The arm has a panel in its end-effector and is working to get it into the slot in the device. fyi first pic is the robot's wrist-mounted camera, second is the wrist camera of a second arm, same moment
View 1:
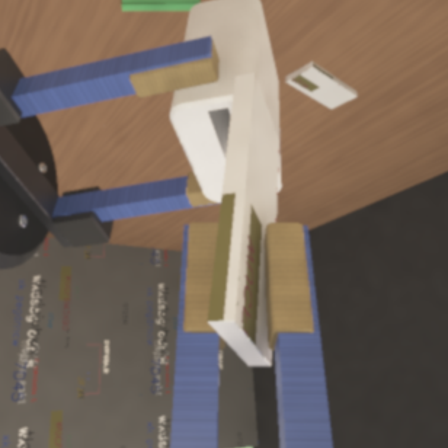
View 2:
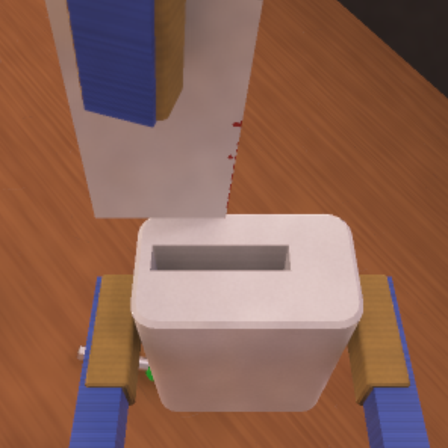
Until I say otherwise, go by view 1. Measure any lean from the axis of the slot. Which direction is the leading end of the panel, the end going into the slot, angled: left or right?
right
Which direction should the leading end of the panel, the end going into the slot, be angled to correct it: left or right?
left
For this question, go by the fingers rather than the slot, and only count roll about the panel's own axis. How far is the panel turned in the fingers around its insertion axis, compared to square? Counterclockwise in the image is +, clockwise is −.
19°
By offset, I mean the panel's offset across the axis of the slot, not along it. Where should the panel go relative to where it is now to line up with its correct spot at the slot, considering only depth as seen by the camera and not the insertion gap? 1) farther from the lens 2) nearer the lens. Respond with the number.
1
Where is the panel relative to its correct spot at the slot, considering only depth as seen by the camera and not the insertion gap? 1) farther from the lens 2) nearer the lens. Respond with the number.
2
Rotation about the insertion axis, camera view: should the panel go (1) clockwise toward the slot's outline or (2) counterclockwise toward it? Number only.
1
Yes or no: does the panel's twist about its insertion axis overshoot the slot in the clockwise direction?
No
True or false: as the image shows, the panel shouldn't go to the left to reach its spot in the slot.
False
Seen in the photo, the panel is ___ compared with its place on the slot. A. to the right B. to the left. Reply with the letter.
A
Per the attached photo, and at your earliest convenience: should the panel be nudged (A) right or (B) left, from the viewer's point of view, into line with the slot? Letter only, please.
B
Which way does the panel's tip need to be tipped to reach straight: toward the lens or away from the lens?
Away from the lens, by 6°.
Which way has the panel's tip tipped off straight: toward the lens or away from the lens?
Toward the lens, by 6°.
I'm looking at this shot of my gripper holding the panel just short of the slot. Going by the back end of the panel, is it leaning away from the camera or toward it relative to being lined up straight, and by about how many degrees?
Away from the camera, 6°
